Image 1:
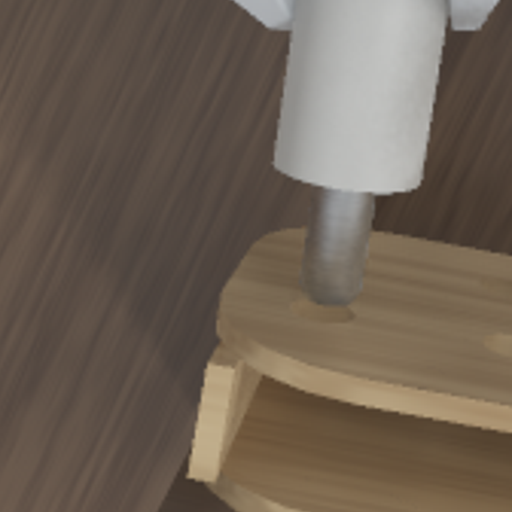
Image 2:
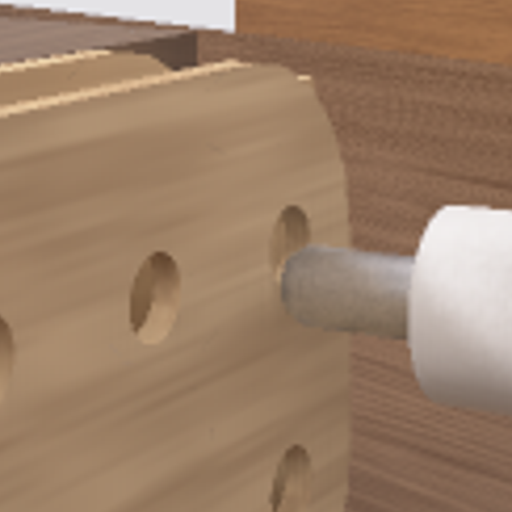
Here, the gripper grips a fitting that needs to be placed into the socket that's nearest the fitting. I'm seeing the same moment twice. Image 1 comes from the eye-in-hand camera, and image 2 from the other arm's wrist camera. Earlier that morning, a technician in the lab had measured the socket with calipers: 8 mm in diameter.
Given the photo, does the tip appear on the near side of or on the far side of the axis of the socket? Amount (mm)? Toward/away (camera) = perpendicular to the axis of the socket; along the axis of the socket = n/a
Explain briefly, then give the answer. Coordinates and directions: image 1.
Image 1: tip at (328, 297), socket at (322, 311)
Image 2: tip at (295, 283), socket at (290, 246)
Let g be the gap along the axis, d the offset away from image 1's camera, and s the offset to the right in image 1
s ≈ 0.4 mm
In image 1 it looks 1.7 mm out along the axis: 0.95 g + 0.33 d = 1.7
In image 2 it looks 3.4 mm across the axis (down is positive): 0.95 d + 0.31 s = 3.4
Solving: g = 0.6 mm, d = 3.4 mm
Final answer: 3.4 mm to the far side
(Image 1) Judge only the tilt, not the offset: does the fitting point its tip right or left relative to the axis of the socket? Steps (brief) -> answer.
Tip at (328, 297)
30 mm back along its center line: (364, 59)
If it were straight, that would be at (372, 60)
The difference has a component of 8.5 px left
At about 8.35 px/mm, that's 8.5 / 8.35 = 1.0 mm
Its back end leans asin(1.0 / 30) = 2° that way, so its tip points right
Final answer: right
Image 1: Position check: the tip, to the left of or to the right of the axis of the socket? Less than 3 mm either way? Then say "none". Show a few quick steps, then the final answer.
Tip at (328, 297), socket at (322, 311)
Gap along the axis ≈ 0.6 mm
Pushed straight in, it lands at (327, 302)
Its miss has a component of 3.6 px right
Scale that way ≈ 8.23 px/mm
Offset = 3.6 / 8.23 = 0.4 mm
Final answer: none
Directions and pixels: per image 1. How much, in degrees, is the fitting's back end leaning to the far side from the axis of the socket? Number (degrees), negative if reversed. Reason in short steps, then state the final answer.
If it were straight, the fitting would be seen about 72° from end-on
It's seen about 71° from end-on
Its back end leans 72 - 71 = 1° to the near side, so its tip points to the far side
Final answer: -1
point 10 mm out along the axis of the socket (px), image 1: (337, 231)
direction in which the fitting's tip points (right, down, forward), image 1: [-0.16, 0.98, 0.14]
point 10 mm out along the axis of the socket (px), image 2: (381, 260)
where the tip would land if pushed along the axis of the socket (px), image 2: (289, 282)
